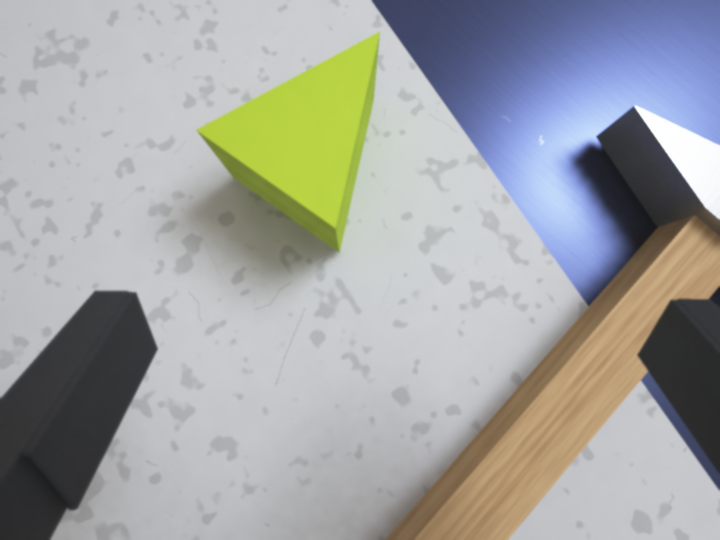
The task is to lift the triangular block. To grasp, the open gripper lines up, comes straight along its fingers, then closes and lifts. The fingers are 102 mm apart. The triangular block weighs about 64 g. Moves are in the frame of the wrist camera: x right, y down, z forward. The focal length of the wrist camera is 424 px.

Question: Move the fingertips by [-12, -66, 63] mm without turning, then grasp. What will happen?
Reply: It's held firmly, and lifts cleanly.

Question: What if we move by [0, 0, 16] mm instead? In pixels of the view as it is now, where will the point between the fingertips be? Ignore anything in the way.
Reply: [395, 316]

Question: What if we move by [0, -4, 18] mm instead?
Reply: [394, 297]

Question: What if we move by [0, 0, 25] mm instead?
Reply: [392, 312]

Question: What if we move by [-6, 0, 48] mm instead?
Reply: [368, 305]

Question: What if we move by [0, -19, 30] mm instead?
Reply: [391, 240]

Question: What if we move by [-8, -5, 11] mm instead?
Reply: [362, 298]

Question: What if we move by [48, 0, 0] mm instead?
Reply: [638, 324]
